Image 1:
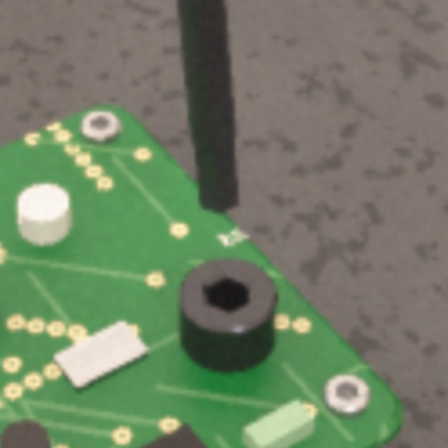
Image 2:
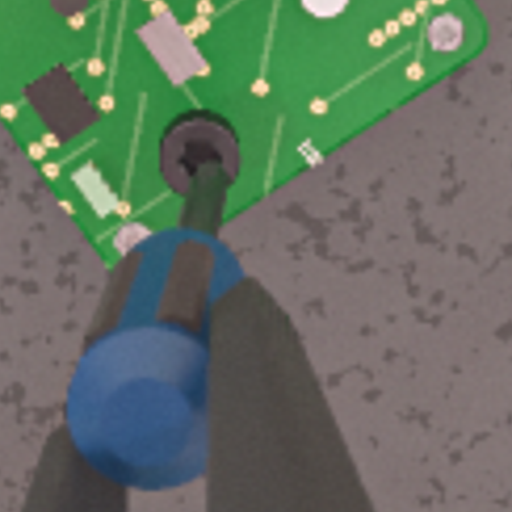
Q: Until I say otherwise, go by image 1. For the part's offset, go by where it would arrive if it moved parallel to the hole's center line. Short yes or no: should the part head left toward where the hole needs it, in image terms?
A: No
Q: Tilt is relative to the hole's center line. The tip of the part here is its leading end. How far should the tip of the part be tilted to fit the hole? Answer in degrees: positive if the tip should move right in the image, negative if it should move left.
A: -3.7°
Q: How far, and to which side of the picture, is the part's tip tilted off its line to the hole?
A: 3.7° to the right
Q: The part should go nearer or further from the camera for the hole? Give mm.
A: Nearer, 1.3 mm.
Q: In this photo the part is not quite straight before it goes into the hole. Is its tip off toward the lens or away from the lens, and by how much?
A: Away from the lens, 3.6°
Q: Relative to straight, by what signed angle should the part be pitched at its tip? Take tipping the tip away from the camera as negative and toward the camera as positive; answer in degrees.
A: +3.6°
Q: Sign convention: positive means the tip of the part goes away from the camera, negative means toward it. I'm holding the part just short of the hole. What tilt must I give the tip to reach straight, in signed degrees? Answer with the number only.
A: -3.6
